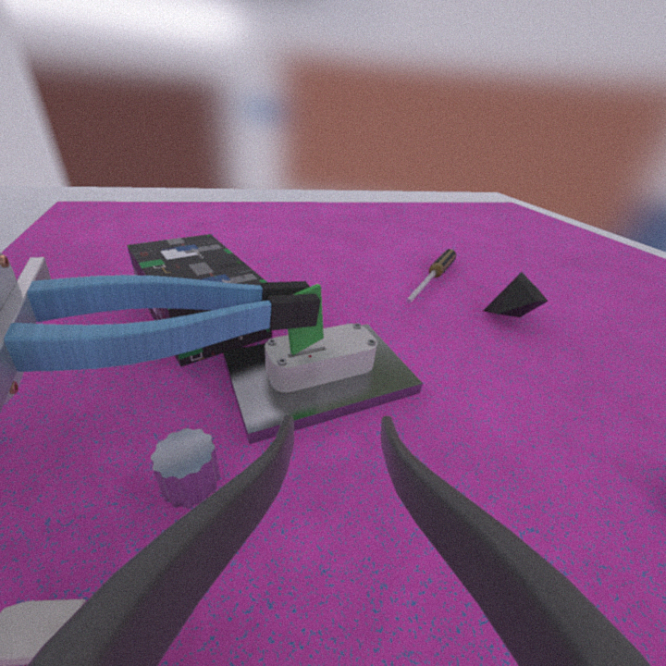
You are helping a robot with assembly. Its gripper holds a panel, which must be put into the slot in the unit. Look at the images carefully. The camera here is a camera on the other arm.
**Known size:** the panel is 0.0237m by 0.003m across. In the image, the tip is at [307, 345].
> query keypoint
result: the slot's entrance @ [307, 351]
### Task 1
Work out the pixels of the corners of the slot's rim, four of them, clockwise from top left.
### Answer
[287, 353], [323, 346], [326, 349], [289, 357]
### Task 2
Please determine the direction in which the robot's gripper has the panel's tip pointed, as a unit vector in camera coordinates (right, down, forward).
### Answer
[0.02, 0.80, 0.59]
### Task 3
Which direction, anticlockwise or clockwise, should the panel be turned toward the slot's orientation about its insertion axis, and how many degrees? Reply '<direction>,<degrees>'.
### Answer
clockwise,18
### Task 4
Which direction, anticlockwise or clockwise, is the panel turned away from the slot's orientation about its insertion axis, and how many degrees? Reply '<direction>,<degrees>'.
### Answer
anticlockwise,18
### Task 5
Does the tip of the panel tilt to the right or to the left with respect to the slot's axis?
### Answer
right
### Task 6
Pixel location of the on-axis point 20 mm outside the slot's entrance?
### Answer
[308, 324]
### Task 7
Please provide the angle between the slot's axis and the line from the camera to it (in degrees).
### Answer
52°
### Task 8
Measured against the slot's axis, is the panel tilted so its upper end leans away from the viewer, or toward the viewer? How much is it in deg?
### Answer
toward, 2°
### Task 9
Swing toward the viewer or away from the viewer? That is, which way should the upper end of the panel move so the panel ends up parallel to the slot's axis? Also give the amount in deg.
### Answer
away, 2°
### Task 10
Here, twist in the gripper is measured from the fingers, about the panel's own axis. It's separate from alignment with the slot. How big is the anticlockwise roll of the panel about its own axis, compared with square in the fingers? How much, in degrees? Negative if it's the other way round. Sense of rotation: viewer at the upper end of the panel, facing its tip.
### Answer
18
